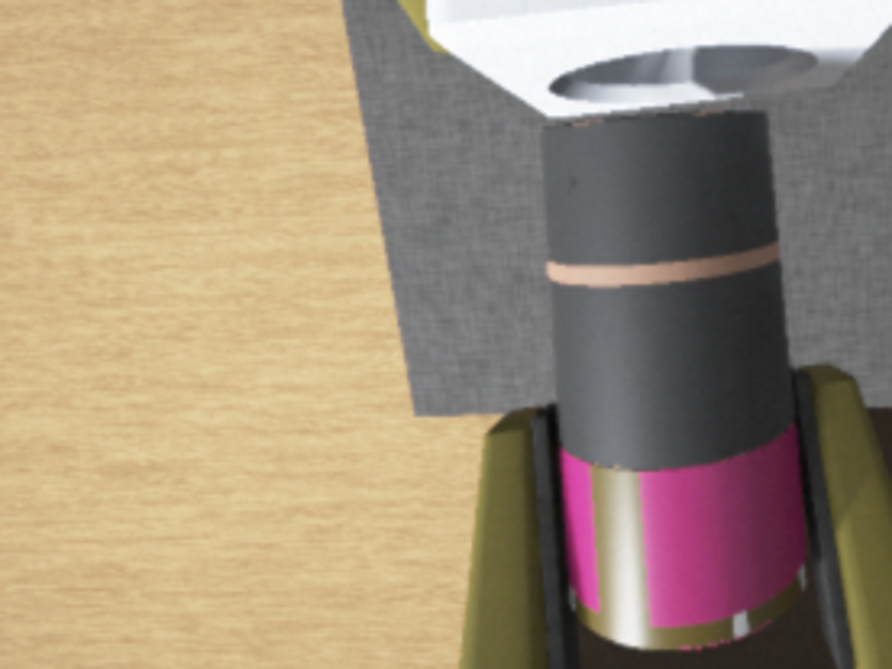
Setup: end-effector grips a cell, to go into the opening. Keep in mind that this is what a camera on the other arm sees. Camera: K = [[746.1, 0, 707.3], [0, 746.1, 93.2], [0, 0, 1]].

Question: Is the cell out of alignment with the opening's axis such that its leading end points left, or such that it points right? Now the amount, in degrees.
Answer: right, 1.4°
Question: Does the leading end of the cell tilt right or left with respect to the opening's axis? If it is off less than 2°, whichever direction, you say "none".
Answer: none
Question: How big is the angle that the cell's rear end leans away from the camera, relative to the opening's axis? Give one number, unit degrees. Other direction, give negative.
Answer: 5.5
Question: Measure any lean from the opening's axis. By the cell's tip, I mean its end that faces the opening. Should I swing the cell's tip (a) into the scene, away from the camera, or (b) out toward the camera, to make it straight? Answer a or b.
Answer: a
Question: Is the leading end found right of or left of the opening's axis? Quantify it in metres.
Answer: left, 0.004 m
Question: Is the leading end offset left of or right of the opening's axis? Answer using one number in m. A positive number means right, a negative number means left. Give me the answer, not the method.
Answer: -0.004
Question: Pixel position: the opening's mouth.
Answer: [683, 78]
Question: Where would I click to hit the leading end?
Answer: [654, 119]
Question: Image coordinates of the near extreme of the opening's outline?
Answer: [684, 51]
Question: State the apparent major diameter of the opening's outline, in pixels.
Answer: 237 px
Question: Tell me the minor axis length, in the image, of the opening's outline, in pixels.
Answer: 46 px
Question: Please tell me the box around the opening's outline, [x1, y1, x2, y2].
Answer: [565, 48, 800, 101]
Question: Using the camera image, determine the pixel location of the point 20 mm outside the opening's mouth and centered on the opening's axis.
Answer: [702, 250]
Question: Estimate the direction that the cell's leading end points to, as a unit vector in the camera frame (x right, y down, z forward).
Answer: [-0.08, -0.99, 0.08]
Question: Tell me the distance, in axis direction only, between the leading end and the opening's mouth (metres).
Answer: 0.005 m
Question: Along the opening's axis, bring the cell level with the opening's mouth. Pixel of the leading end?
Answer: [650, 79]
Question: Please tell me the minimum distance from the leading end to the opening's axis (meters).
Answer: 0.004 m
